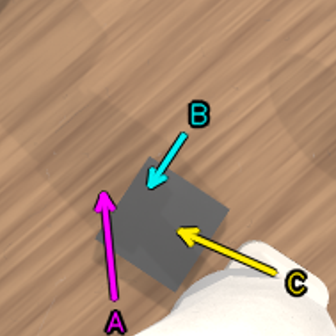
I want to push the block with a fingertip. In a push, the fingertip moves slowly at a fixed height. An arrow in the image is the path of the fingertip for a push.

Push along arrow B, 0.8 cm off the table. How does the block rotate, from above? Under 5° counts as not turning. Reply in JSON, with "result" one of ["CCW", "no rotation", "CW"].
{"result": "CCW"}
